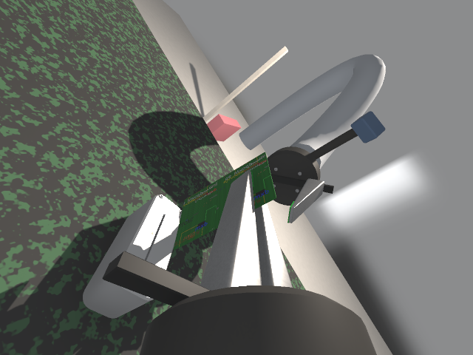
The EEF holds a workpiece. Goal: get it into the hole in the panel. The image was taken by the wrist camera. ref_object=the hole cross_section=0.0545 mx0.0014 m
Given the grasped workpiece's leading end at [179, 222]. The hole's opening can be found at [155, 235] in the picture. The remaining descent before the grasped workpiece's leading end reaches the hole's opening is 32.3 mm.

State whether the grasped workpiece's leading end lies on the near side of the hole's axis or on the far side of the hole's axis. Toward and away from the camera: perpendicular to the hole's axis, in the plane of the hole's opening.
Near side
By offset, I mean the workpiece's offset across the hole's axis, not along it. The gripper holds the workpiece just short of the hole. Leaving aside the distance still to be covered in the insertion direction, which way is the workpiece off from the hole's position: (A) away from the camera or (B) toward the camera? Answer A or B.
B
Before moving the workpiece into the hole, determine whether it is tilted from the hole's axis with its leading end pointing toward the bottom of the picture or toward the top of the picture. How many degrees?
4° up
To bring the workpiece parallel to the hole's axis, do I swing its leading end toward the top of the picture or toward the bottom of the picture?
Down
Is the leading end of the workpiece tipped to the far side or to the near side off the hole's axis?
Near side
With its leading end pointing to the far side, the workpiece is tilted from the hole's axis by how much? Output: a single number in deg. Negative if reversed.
-3
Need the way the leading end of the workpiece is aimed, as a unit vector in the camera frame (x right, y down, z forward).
[-0.82, 0.47, 0.33]
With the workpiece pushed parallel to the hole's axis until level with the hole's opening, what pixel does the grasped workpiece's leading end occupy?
[154, 238]
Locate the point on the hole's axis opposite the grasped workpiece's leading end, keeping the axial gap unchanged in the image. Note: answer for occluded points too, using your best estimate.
[180, 219]
